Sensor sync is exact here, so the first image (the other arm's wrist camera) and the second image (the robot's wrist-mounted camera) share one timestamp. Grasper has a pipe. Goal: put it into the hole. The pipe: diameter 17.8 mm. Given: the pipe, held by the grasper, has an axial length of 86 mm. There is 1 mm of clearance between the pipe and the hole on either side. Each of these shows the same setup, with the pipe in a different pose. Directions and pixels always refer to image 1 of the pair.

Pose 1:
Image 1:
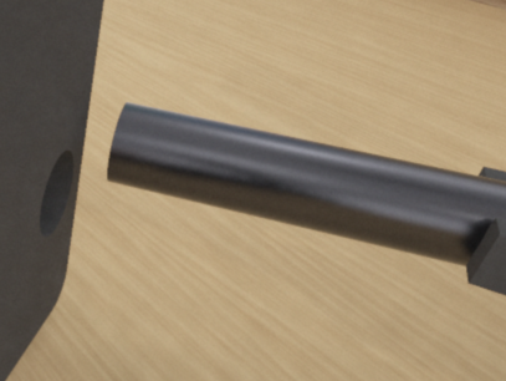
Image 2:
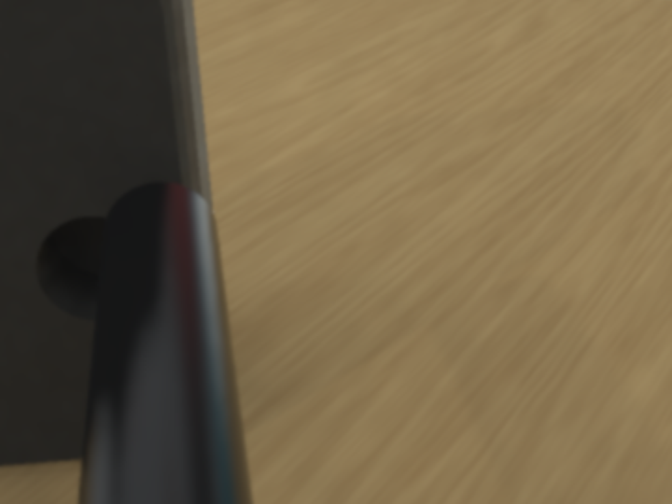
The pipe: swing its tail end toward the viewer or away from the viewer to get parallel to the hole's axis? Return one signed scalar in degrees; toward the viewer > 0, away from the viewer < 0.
3
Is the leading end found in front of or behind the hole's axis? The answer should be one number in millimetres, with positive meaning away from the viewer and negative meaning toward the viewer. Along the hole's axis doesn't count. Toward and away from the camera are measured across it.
6.6
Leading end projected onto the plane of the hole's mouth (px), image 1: (81, 133)

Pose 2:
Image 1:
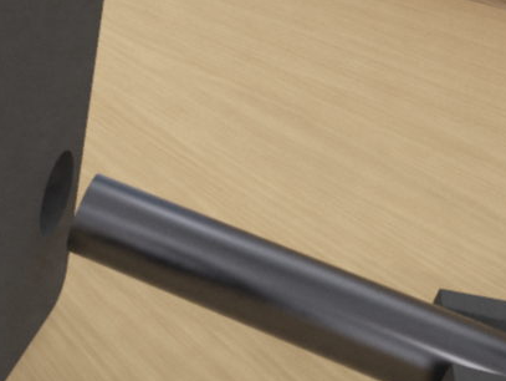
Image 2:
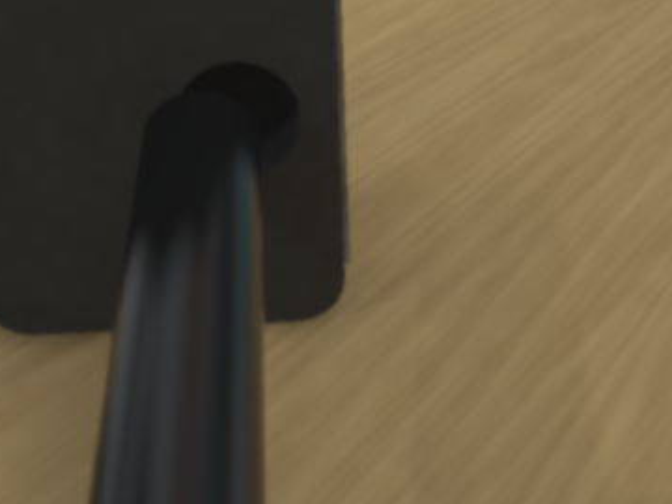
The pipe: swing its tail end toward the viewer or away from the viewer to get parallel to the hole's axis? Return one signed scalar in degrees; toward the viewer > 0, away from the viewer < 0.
4
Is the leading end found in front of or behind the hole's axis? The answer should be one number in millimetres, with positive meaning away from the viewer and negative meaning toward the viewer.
-4.7
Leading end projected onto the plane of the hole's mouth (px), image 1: (48, 202)

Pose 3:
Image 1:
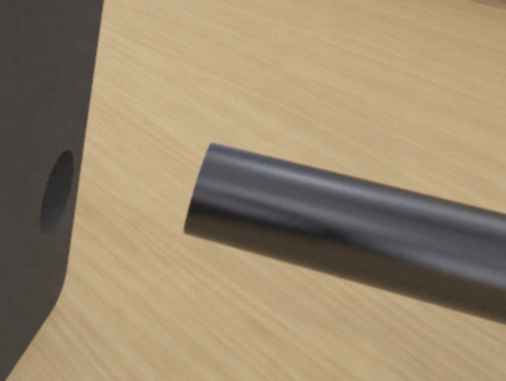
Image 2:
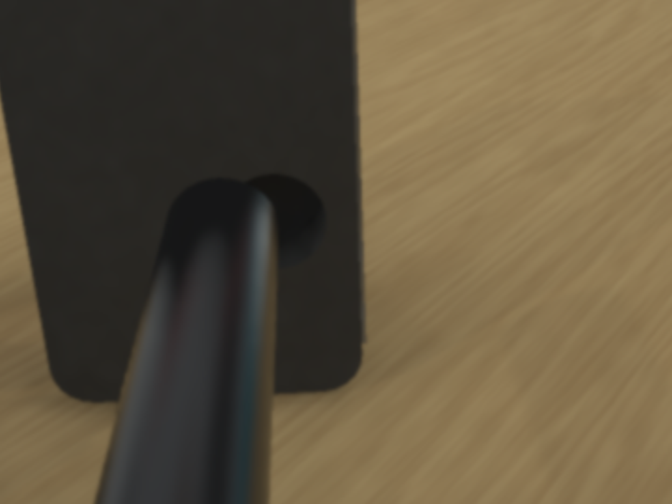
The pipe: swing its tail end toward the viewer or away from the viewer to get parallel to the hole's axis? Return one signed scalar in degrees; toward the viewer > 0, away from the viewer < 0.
0
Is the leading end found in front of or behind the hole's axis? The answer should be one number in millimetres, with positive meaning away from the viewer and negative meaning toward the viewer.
-12.3
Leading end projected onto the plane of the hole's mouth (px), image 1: (51, 150)

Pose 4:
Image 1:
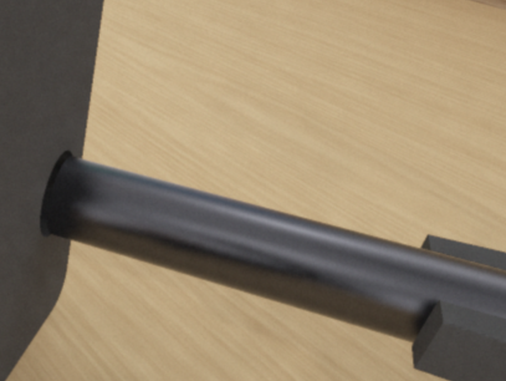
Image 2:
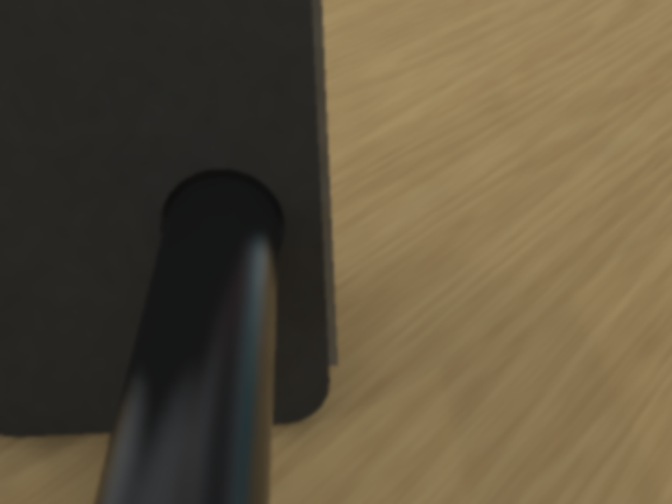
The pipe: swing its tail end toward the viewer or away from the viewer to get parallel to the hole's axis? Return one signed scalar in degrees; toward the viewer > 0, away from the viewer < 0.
0
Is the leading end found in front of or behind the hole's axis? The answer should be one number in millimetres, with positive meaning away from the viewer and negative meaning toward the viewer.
0.0
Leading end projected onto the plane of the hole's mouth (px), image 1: (57, 194)
